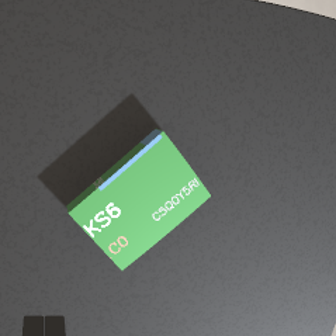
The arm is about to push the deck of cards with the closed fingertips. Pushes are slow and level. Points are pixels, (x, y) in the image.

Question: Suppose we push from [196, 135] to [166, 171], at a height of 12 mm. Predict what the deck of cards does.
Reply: It slides along with almost no turn.
